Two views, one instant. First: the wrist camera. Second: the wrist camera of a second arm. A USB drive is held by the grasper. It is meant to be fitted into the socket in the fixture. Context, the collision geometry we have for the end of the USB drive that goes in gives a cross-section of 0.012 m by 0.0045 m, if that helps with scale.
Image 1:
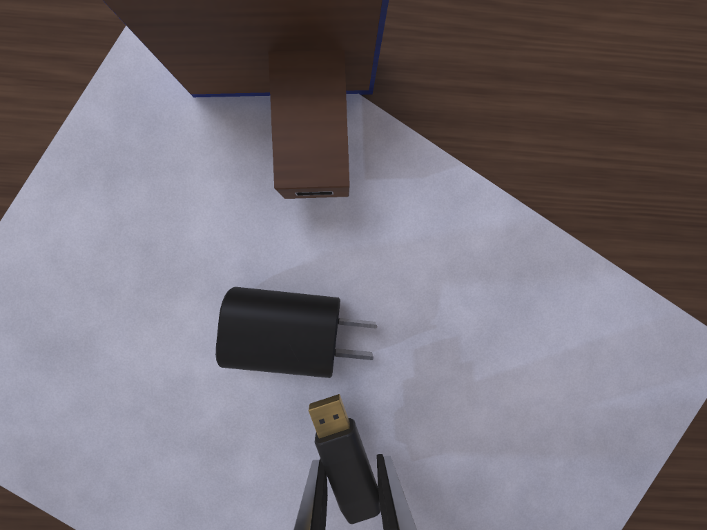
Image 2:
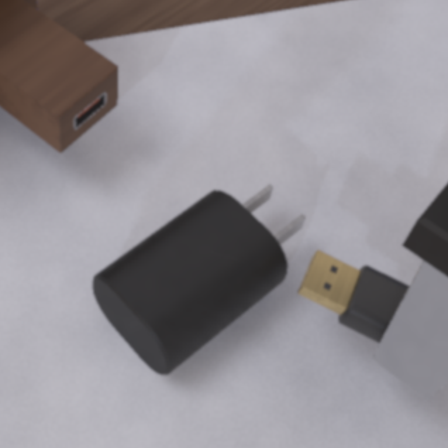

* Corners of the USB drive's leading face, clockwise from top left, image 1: (309, 403), (339, 393), (339, 400), (308, 410)
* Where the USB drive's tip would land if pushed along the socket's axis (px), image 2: (91, 112)
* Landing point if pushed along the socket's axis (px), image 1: (315, 193)

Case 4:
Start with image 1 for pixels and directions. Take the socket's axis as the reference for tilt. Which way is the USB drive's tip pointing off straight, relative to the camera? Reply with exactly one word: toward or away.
toward

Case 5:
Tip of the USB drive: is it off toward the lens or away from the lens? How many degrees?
Toward the lens, 6°
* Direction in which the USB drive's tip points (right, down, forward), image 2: [-0.89, -0.44, 0.15]
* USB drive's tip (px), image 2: (307, 271)
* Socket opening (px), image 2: (90, 110)
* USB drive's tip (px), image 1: (324, 401)

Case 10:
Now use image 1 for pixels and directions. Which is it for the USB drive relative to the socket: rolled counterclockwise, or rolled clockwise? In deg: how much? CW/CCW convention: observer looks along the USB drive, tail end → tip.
0°
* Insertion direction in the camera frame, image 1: [-0.04, -1.00, -0.02]
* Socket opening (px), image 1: (314, 193)
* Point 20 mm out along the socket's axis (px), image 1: (316, 249)

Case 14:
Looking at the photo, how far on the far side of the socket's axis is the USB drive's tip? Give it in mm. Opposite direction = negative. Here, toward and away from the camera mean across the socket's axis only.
+0.8
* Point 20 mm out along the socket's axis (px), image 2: (142, 149)
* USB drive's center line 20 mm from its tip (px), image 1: (341, 448)
